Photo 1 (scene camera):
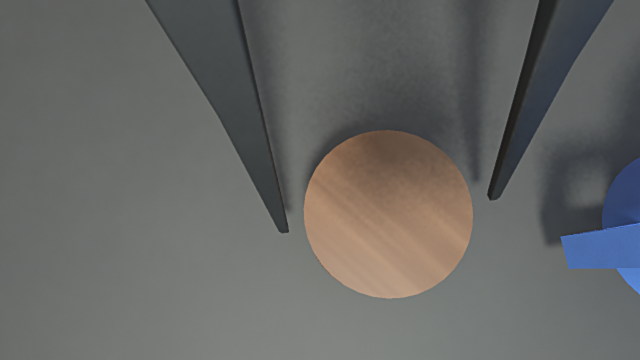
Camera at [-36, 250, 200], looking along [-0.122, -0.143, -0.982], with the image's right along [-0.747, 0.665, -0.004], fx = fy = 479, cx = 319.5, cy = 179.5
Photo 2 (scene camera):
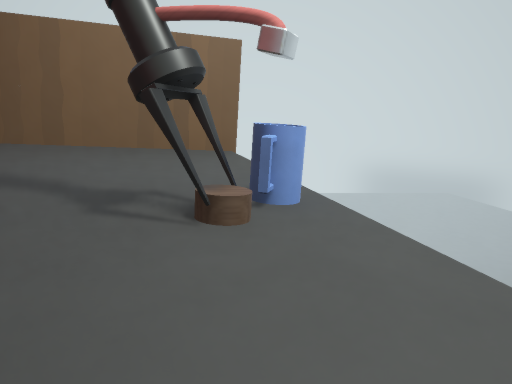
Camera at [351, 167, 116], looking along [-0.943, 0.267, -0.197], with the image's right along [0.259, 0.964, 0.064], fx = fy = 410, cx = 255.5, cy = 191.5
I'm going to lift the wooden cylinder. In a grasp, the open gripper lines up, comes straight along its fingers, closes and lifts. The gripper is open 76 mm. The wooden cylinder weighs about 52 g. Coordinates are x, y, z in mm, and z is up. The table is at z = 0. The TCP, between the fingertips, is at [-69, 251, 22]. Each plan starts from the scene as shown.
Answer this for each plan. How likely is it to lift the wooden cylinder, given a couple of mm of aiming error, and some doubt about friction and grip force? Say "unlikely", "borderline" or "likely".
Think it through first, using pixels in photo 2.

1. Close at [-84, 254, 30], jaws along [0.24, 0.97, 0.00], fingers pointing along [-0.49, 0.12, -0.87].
Open fingertips: [190, 185] and [259, 189]
Their height above the table: 30 mm
Way in: clear.
The fingers overlap it by 2 mm from their tips.
They meet a corner or a slope.
That's too steep for friction to hold.
Answer: unlikely

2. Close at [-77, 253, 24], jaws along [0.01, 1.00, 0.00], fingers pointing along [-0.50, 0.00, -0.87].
Open fingertips: [189, 194] and [258, 194]
Their height above the table: 24 mm
Way in: clear.
The fingers overlap it by 9 mm from their tips.
Width at the pads: 58 mm
Once gripped, the pads press on it about 10° from head-on.
Weight: about 52 g
Center of mass: [223, 204]
The pads can hold that.
Answer: likely

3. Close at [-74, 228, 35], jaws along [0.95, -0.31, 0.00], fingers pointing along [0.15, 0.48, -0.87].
Open fingertips: [195, 190] and [208, 178]
Their height above the table: 35 mm
Way in: clear.
Between the pads: nothing. They close 5 mm short of it.
Answer: unlikely

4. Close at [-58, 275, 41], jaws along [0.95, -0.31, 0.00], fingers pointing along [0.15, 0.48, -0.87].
Open fingertips: [246, 189] and [251, 177]
Their height above the table: 41 mm
Way in: clear.
Between the pads: nothing. They close 18 mm to the side of it.
Answer: unlikely

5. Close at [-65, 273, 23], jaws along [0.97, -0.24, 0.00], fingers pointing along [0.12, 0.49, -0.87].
Open fingertips: [245, 190] and [245, 205]
Their height above the table: 23 mm
Way in: clear.
The fingers overlap it by 10 mm from their tips.
They meet a corner or a slope.
That's too steep for friction to hold.
Answer: unlikely
